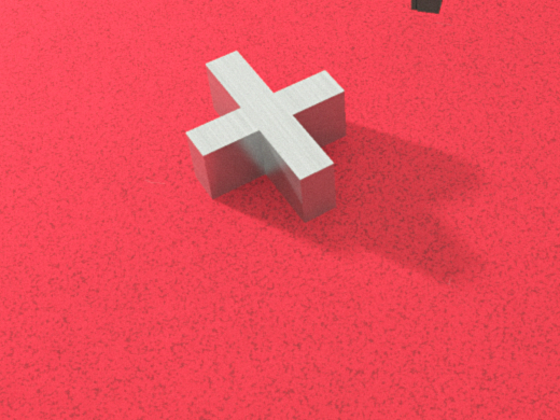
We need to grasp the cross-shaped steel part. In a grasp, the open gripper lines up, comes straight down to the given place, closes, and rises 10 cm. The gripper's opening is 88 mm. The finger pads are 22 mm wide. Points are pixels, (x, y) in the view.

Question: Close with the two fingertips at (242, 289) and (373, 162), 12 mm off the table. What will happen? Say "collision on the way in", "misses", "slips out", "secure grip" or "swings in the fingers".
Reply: slips out
